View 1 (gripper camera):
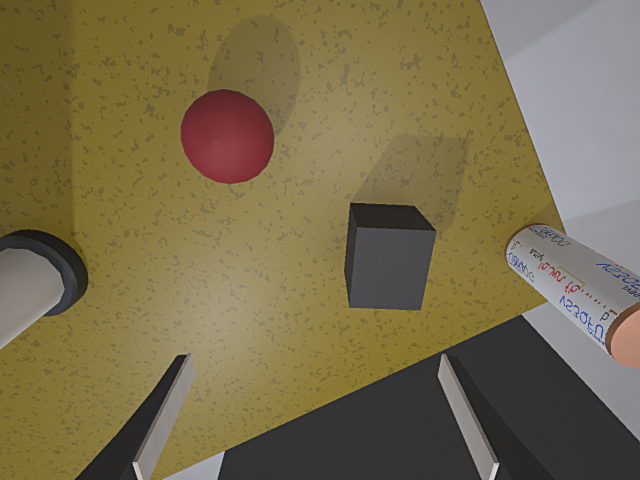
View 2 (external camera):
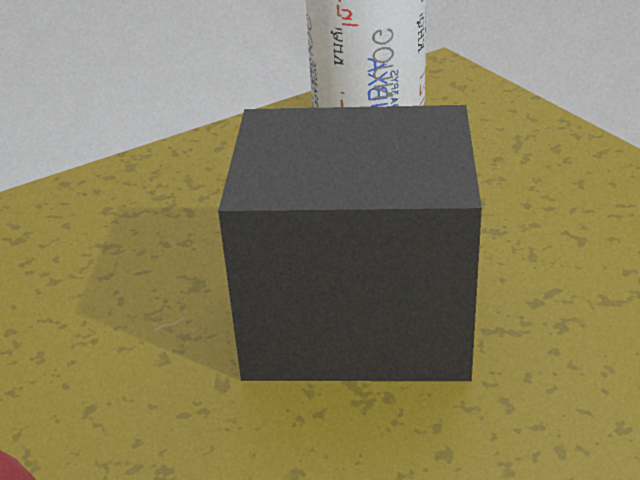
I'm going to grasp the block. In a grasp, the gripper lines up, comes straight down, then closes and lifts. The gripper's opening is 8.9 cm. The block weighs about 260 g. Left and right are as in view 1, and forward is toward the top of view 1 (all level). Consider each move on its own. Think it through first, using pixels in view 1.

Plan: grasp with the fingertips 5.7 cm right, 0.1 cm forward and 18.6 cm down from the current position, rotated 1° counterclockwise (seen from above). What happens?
Open fingertips: (332, 206) and (435, 206)
Their height above the table: 2.4 cm
Way in: clear.
The fingers overlap it by 4.1 cm from their tips.
They meet a corner or a slope.
That's too steep for friction to hold.
Answer: It slips out as the fingers close.

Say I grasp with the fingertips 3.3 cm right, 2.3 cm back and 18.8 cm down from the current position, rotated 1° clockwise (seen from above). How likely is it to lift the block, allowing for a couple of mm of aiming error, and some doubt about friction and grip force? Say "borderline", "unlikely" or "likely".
Open fingertips: (305, 229) and (403, 232)
Their height above the table: 2.1 cm
Way in: a finger hits the block at (418, 246).
Answer: unlikely

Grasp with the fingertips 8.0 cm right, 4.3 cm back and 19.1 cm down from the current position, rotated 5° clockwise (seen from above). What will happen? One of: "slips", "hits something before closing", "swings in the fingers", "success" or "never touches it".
Open fingertips: (356, 245) and (450, 253)
Their height above the table: 1.9 cm
Way in: a finger hits the block at (360, 274).
Answer: hits something before closing
